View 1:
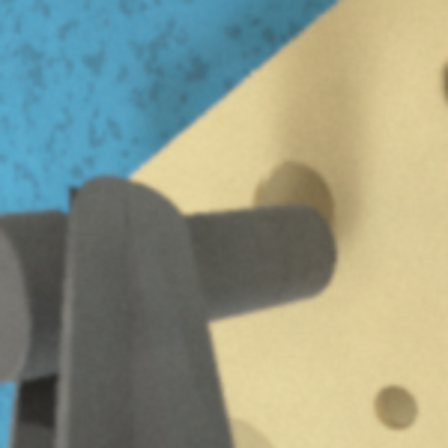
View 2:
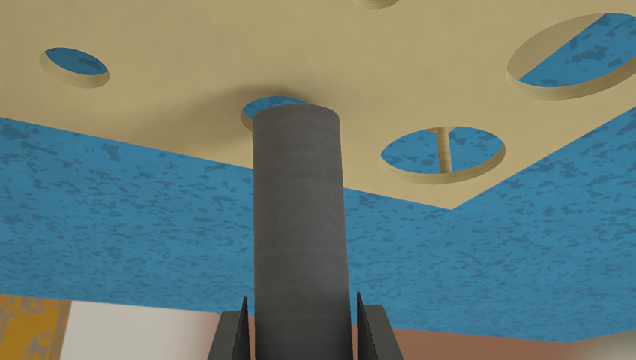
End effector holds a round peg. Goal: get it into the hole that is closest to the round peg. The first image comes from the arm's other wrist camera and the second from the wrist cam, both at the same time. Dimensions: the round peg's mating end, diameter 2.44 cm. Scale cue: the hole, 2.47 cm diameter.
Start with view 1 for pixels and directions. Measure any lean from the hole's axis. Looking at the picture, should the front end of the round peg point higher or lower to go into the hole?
higher
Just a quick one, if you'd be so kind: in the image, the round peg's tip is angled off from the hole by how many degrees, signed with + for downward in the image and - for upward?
+6°
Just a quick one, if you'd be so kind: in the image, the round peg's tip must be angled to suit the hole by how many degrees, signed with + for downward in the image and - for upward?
-6°
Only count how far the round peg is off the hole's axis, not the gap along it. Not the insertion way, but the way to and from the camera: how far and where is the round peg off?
2.1 mm too close to the camera
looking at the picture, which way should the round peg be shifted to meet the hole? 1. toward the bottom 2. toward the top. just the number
2
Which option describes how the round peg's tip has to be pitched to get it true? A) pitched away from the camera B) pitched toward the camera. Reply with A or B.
A
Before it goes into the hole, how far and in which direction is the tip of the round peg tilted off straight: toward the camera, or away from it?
9° toward the camera
